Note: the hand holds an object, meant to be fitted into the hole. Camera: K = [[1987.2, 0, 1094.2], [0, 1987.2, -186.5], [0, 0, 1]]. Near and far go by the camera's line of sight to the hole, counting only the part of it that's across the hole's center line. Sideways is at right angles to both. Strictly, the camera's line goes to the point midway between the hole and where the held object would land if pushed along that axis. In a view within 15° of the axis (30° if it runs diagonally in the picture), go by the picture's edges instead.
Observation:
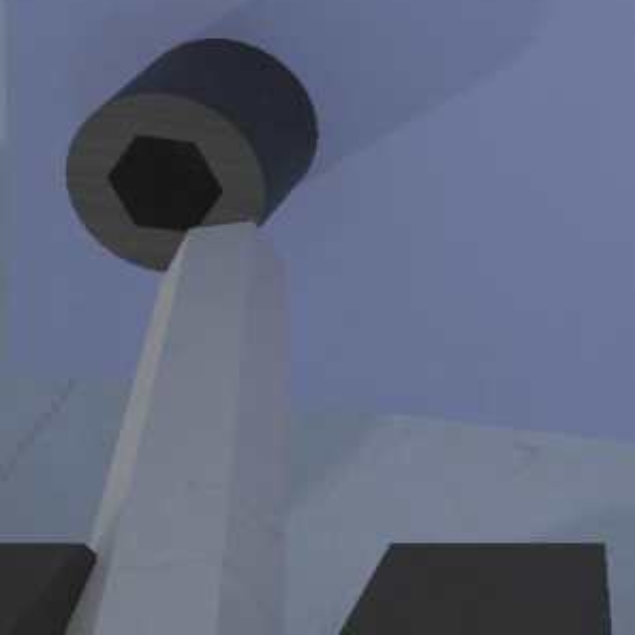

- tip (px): (224, 273)
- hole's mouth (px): (165, 184)
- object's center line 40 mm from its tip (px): (189, 525)
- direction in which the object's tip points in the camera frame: [-0.38, 0.00, 0.93]
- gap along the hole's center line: 11.2 mm
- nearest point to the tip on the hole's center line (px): (69, 279)
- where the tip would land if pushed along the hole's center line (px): (305, 178)
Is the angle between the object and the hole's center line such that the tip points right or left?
left
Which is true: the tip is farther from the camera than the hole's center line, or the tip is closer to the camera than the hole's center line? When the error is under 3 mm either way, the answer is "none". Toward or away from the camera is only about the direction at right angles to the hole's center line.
closer
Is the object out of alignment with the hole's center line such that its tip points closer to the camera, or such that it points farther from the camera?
farther
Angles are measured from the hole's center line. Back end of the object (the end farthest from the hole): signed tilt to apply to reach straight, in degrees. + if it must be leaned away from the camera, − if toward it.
26.2°
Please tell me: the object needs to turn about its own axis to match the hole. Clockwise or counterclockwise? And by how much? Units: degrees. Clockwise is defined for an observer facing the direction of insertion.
clockwise, 7.7°
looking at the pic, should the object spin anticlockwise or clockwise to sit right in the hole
clockwise
